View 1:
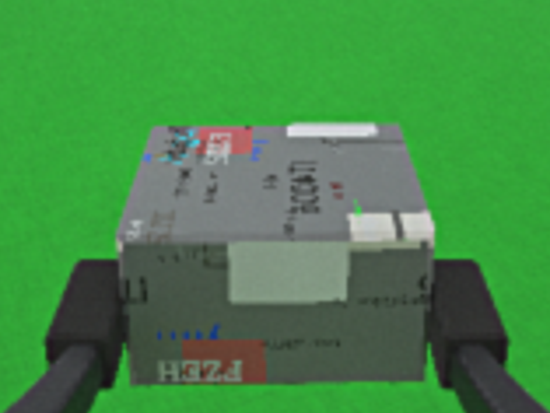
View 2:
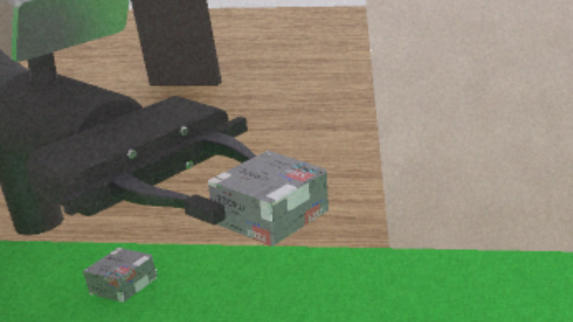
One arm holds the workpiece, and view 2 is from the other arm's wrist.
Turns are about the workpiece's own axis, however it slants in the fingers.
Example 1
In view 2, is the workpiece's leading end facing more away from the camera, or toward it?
Toward
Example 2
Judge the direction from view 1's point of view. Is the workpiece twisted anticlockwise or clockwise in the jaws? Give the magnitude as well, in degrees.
Anticlockwise, 1 deg
